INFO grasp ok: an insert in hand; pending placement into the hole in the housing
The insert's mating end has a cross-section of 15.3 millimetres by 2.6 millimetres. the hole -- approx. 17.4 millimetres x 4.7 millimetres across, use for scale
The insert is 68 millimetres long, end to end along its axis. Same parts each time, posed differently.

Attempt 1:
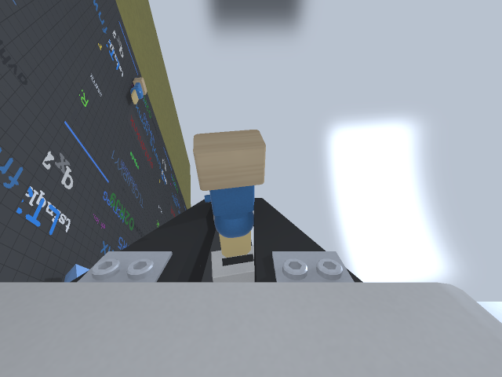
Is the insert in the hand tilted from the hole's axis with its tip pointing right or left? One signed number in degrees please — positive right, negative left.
0
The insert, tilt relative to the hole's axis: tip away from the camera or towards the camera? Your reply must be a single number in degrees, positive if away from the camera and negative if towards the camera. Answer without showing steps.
0
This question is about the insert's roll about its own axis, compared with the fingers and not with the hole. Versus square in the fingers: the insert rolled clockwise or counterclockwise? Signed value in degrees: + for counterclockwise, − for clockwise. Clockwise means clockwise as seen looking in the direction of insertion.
10
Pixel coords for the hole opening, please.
[238, 259]
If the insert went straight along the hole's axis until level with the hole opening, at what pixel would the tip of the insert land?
[237, 259]

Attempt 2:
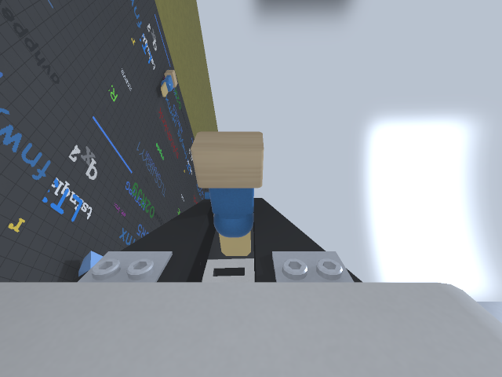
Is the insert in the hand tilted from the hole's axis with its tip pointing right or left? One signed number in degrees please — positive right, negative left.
-1
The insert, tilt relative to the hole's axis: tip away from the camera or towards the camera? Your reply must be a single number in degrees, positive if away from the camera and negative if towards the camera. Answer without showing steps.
-2
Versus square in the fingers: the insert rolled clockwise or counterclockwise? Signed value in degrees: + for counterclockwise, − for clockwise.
0
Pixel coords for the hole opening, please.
[229, 271]
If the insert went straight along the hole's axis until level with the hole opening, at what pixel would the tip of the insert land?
[237, 264]

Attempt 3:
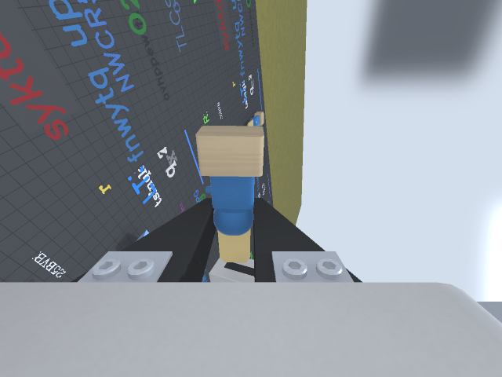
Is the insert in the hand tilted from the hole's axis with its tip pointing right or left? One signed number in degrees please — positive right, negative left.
-3
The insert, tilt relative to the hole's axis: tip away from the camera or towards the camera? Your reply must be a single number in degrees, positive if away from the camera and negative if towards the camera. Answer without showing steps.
1
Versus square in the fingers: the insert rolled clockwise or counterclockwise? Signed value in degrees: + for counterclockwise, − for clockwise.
0
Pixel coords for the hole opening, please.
[240, 268]
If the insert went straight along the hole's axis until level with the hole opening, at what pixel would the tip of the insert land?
[235, 266]

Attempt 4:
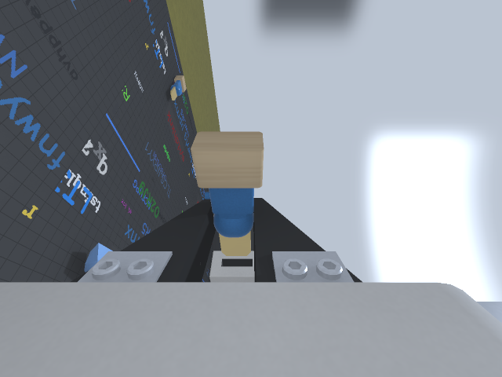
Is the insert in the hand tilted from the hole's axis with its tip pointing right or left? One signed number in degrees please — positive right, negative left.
0
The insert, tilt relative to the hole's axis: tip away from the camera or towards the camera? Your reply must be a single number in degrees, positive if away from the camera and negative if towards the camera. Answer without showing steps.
0
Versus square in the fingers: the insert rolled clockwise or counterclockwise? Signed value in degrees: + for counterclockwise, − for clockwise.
0
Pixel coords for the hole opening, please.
[237, 262]
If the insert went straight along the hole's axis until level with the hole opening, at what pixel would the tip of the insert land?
[237, 262]

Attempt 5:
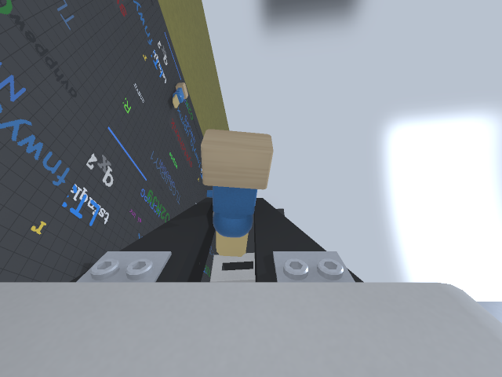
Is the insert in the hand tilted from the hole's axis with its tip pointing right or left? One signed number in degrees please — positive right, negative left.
-11
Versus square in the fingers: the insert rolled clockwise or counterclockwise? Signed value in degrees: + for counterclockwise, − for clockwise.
0
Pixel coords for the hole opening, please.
[237, 265]
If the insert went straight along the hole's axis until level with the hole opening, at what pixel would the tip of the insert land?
[233, 262]

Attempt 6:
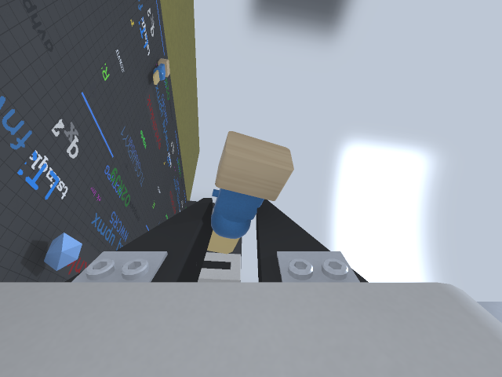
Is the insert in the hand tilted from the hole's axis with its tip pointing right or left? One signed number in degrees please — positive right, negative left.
-10
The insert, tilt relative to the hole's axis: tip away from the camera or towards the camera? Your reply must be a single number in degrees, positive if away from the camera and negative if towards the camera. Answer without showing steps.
2
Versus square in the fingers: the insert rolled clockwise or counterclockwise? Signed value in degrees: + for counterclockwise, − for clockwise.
-1
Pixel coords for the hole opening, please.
[215, 264]
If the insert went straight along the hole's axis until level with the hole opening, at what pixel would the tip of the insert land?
[216, 262]

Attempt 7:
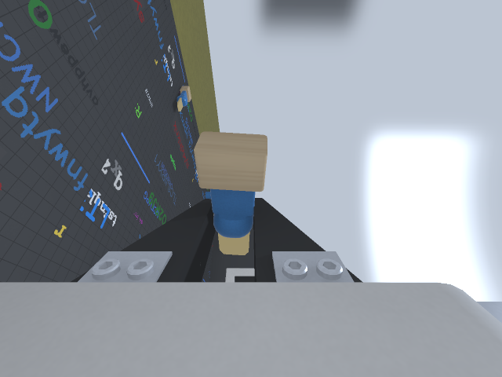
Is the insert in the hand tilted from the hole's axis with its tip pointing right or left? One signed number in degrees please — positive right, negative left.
-2
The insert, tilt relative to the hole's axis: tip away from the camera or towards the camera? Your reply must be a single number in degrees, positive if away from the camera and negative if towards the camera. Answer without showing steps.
1
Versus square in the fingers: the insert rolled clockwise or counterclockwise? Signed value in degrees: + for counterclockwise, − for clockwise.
-3
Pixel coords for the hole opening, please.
[248, 279]
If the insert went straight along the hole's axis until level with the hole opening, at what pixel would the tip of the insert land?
[236, 280]

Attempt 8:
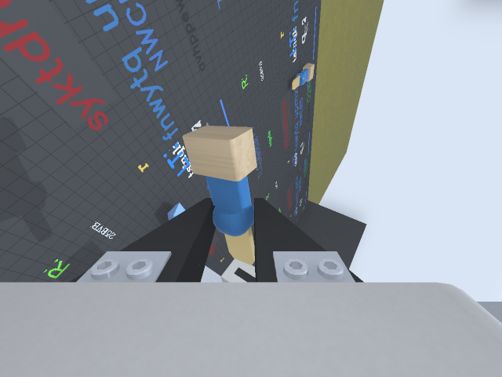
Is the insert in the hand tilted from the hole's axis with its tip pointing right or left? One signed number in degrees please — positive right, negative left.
3
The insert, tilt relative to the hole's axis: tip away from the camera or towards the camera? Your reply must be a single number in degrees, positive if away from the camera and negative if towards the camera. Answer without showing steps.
-15
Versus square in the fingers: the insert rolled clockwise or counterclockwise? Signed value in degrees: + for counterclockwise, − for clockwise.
-32
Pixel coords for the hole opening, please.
[247, 277]
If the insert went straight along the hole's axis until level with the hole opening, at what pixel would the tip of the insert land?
[246, 280]
